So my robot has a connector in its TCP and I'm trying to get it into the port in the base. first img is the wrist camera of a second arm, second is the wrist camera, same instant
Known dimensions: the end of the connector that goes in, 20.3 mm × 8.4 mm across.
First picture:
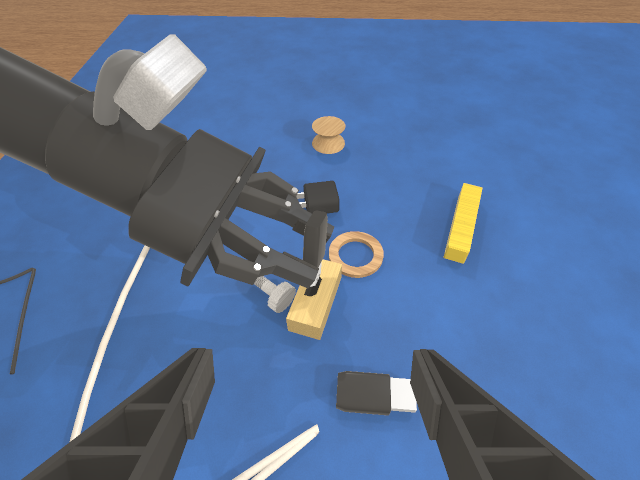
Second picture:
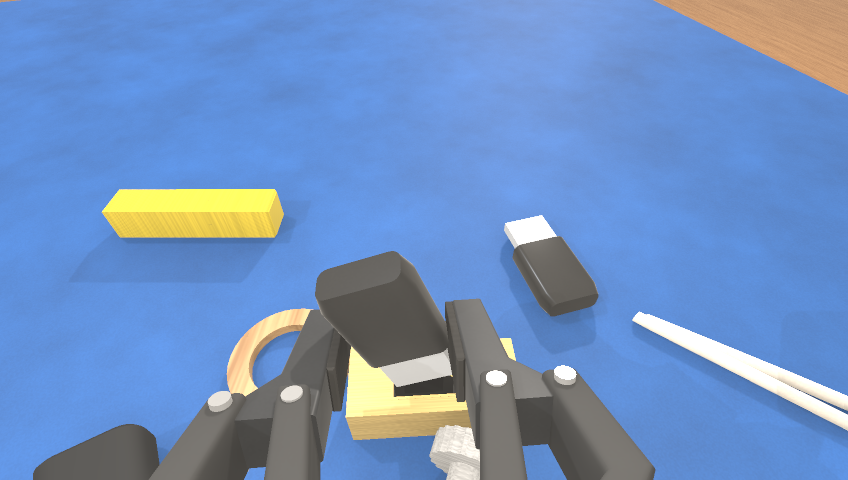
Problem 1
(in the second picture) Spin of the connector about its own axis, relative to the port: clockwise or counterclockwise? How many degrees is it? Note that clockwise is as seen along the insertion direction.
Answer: 1° counterclockwise

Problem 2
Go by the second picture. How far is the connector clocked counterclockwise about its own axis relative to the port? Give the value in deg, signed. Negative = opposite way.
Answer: +1

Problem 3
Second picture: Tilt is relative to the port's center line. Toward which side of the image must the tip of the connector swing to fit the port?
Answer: Left

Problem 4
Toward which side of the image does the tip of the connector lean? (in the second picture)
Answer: Right

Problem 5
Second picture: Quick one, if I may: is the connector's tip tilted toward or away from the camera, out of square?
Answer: Away

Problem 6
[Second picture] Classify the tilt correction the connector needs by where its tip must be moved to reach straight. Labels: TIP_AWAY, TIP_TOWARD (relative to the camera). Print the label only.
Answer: TIP_TOWARD

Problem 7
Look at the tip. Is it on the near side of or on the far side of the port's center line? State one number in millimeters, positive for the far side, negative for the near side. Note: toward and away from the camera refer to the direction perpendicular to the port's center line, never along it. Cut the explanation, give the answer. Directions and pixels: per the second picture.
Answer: 0
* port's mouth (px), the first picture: (313, 285)
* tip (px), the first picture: (312, 278)
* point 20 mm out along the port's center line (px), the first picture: (313, 270)
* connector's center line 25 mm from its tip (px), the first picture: (314, 251)
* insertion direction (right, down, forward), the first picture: [0.01, 0.63, 0.78]
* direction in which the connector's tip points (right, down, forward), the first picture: [-0.06, 0.83, 0.55]
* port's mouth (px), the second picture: (423, 382)
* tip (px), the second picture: (425, 368)
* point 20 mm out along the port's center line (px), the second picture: (422, 352)
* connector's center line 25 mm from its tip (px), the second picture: (398, 331)
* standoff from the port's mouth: 10 mm
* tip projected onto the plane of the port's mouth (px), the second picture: (426, 383)
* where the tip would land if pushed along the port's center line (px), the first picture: (313, 286)
